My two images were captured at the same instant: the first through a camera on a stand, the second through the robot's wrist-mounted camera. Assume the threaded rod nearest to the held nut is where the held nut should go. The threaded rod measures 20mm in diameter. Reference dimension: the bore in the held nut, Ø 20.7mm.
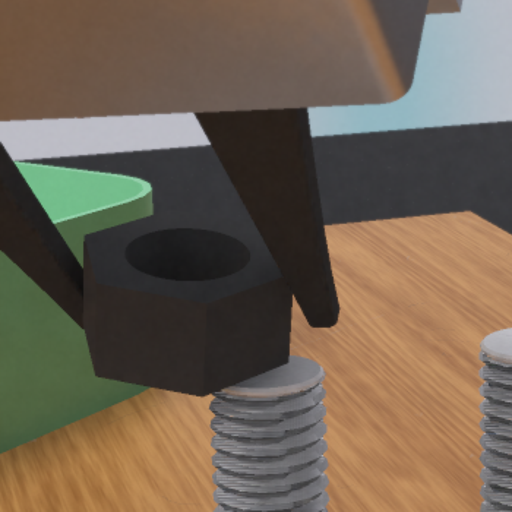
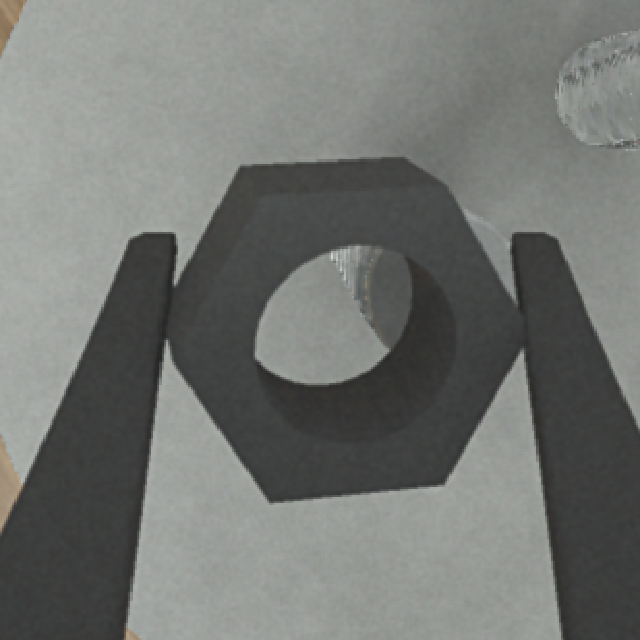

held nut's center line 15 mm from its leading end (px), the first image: (187, 264)

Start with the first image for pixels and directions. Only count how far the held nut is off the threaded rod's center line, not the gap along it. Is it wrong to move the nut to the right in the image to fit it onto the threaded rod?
No
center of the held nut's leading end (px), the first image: (184, 344)
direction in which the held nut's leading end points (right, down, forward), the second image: [-0.21, -0.20, 0.96]
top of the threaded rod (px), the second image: (446, 291)

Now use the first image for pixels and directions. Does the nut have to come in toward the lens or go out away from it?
in

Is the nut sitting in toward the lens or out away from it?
out
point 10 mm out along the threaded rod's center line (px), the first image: (264, 313)
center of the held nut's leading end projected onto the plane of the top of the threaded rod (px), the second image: (322, 293)
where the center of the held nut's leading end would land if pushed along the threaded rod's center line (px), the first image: (185, 365)

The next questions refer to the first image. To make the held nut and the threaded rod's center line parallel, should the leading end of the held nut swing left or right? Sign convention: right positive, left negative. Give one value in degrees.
4

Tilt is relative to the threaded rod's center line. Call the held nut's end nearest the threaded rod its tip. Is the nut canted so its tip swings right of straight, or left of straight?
Left
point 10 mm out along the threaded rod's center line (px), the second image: (460, 304)

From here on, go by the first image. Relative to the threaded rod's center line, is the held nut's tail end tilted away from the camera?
no
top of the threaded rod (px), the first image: (266, 370)
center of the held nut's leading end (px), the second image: (324, 298)

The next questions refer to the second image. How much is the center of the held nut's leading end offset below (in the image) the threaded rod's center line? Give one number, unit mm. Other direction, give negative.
0.1
